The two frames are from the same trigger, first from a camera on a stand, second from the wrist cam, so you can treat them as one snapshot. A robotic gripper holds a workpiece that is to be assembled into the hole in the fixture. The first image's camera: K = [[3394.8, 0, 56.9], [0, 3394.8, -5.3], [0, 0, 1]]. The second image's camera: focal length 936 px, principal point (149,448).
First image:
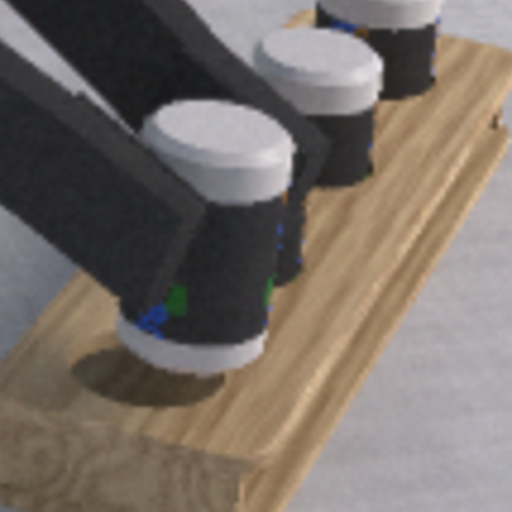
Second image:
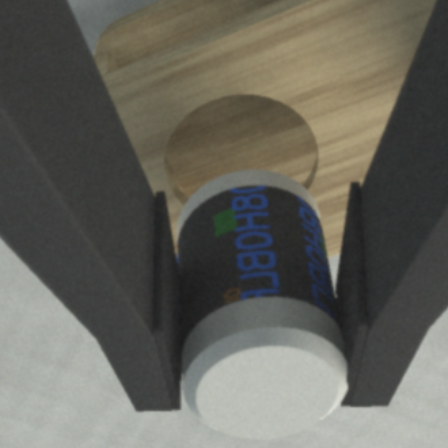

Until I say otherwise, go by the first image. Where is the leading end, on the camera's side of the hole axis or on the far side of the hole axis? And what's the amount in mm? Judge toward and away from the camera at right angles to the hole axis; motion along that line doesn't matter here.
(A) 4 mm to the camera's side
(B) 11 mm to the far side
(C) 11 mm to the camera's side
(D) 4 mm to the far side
A
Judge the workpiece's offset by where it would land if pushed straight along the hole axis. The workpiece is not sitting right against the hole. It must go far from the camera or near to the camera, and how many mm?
Far from the camera, by 4 mm.
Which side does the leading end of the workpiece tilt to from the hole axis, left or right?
Left
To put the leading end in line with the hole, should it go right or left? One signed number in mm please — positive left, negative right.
7
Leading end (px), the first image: (187,345)
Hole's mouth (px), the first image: (147,368)
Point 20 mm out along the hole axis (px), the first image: (157,270)
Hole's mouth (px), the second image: (240,164)
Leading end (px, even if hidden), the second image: (247,223)
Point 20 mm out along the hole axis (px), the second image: (242,233)
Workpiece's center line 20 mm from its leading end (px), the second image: (255,296)
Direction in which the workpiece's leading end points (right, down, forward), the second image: [-0.01, -0.79, 0.61]
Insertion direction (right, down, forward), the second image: [0.04, -0.79, 0.61]
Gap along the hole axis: 8 mm
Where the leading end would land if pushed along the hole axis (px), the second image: (246,197)
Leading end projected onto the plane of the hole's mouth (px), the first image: (183,382)
